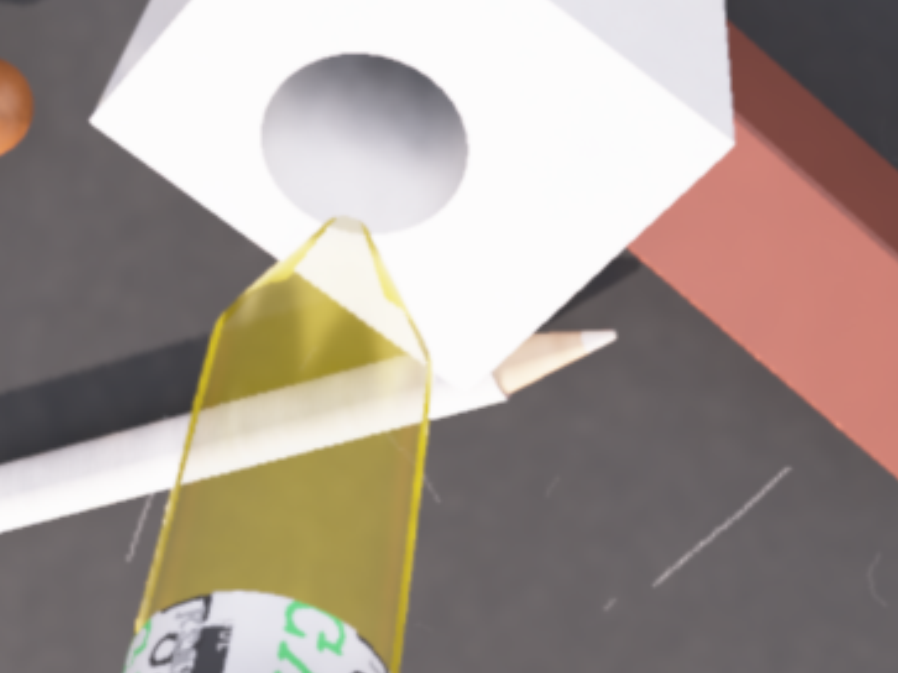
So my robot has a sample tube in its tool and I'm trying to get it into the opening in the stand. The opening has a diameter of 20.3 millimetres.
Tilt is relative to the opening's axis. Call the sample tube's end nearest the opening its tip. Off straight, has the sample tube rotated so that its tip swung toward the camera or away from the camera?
Toward the camera
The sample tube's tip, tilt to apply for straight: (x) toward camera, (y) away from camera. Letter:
y
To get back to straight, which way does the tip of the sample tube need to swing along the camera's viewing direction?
Away from the camera
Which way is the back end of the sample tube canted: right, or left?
It's canted right.
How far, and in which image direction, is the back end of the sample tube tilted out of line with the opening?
2° to the right
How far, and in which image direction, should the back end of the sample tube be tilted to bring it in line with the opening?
2° to the left
